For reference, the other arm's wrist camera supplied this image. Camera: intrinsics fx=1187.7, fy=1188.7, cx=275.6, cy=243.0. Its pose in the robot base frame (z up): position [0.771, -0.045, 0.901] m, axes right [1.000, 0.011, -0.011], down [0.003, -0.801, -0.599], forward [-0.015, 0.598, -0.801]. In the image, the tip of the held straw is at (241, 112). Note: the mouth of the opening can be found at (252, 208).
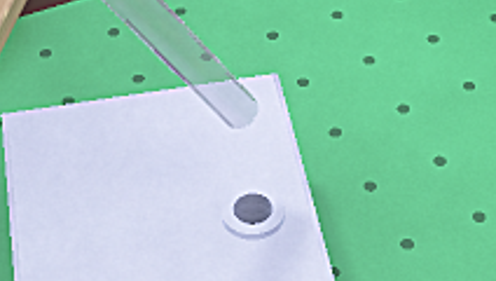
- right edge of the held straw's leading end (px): (258, 106)
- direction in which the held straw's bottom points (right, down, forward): [0.45, 0.40, 0.80]
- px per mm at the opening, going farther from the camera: 3.8
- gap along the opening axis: 25 mm
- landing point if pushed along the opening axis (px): (245, 193)
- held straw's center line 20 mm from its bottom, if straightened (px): (237, 34)
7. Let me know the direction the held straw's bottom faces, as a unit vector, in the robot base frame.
[0.44, 0.17, -0.88]
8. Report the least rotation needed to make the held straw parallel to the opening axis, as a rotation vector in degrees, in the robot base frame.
[-10, 26, 0]
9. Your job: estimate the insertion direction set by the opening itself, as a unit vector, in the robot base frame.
[0.00, 0.00, -1.00]
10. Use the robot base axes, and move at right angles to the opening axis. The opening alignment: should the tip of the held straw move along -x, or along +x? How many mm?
2 mm +x
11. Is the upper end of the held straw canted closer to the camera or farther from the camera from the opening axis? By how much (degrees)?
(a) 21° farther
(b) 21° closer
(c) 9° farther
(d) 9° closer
d
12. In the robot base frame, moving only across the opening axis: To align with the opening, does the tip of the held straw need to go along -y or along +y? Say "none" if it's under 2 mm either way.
-y
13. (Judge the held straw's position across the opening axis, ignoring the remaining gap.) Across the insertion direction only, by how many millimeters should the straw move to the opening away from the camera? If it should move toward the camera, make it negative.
-4 mm
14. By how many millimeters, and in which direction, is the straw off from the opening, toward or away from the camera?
4 mm away from the camera
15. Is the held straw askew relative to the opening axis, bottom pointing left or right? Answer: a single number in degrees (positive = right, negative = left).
27
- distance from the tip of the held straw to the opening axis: 4 mm
